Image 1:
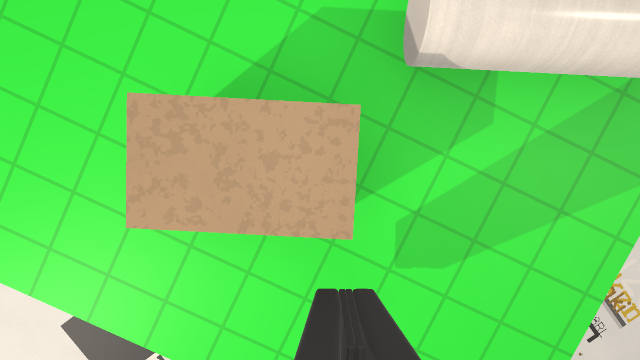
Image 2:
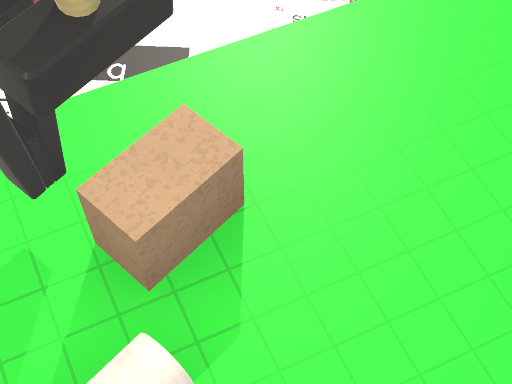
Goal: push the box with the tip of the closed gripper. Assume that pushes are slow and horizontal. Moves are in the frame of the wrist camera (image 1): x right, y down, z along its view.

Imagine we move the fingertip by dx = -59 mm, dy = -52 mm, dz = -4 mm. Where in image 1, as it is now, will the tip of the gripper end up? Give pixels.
(192, 183)

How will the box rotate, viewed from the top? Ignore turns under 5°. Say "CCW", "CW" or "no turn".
CW

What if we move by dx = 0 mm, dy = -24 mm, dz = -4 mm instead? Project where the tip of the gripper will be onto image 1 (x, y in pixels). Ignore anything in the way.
(345, 256)
